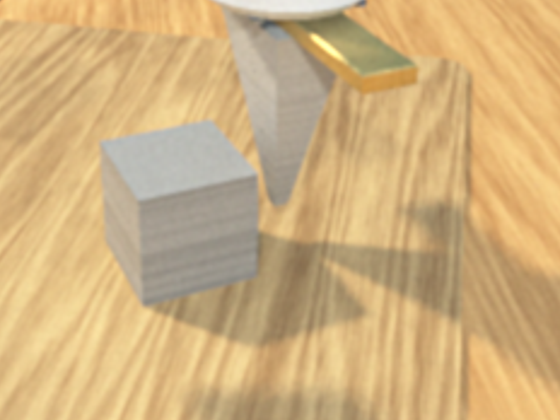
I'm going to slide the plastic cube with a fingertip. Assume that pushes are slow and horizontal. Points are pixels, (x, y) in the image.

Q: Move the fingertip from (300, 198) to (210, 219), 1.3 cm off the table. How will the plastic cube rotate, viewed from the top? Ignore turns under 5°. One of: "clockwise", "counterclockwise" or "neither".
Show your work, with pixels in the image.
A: In the image, it goes mostly left.
The center of mass is at (178, 209). Projected to the push's height, it's at (178, 227).
The push's line passes through the center of mass.
Pushing left, through the center of mass, slides it with almost no turn.
Answer: neither
